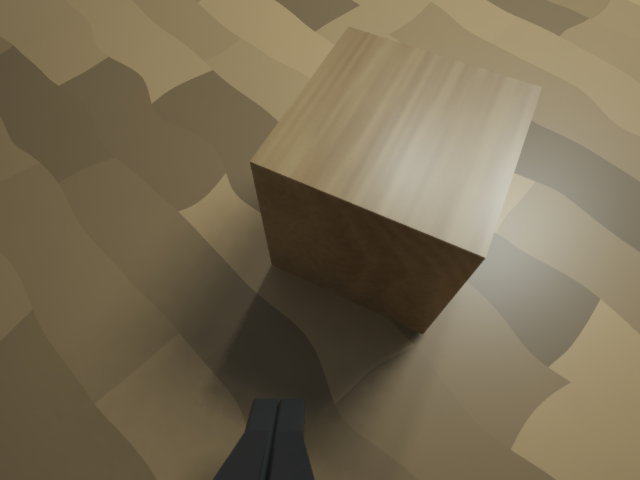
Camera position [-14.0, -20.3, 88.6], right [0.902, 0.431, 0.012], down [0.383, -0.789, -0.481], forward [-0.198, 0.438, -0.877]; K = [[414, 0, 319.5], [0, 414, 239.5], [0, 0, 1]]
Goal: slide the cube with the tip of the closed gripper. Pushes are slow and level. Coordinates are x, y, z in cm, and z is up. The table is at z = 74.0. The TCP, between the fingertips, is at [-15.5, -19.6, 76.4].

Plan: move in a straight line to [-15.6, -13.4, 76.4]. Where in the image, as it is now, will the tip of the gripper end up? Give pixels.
[362, 234]

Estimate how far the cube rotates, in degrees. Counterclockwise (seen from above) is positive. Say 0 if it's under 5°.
0

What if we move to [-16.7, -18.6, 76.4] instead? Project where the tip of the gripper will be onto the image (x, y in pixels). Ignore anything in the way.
[260, 359]
